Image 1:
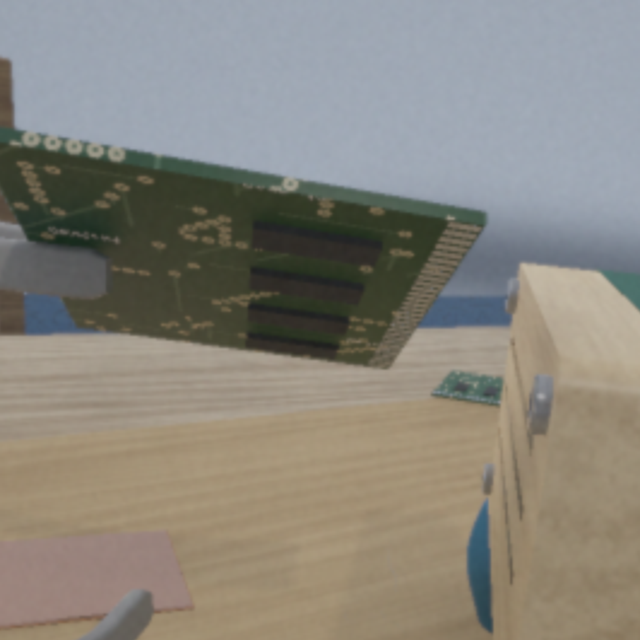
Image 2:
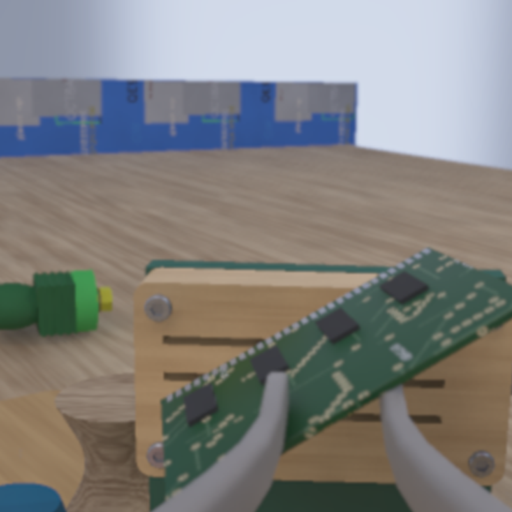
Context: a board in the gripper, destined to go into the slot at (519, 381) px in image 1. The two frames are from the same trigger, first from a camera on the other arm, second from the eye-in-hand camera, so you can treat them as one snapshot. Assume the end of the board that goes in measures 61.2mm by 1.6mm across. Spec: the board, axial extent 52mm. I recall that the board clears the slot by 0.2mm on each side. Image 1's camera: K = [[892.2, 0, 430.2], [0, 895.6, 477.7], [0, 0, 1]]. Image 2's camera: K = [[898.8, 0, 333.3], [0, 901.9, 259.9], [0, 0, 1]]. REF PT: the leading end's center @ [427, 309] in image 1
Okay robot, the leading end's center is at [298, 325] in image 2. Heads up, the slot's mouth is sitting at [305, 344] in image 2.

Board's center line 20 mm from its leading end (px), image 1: [283, 288]
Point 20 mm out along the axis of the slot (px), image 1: [380, 365]
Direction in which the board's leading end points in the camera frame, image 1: [0.97, 0.11, 0.20]
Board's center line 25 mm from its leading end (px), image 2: [322, 357]
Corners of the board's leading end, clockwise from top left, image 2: [164, 397], [423, 249], [427, 256], [168, 403]
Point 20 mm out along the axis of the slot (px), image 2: [301, 375]
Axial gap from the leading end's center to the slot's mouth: 14 mm
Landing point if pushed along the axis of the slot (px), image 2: [300, 306]
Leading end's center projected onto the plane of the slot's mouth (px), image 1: [527, 320]

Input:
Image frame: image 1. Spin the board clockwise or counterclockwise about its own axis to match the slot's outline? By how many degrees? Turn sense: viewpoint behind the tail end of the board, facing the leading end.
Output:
Clockwise, 29°

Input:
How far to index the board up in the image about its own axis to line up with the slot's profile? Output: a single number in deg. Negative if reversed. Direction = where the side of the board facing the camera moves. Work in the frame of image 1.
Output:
-29

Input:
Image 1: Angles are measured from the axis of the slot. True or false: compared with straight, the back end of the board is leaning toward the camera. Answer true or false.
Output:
true

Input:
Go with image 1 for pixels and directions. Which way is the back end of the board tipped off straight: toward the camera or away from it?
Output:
The back end is tipped toward the camera.

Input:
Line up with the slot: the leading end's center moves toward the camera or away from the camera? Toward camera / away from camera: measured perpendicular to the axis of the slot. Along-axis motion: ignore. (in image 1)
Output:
Away

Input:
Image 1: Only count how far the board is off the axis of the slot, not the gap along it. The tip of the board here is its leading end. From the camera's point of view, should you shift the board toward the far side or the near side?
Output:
The far side

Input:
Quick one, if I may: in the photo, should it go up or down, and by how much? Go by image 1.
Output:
Down, 9 mm

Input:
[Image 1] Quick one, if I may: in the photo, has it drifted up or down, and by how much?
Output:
Up, 9 mm

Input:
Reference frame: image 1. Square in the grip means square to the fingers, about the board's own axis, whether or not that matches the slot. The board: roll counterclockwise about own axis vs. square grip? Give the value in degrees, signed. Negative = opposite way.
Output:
+28

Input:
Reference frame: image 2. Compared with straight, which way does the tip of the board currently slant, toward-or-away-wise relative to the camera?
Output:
Away from the camera

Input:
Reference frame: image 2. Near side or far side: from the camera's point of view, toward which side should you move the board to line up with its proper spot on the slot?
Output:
Far side

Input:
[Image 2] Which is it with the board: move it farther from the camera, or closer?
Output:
Move it farther from the camera, 8 mm.
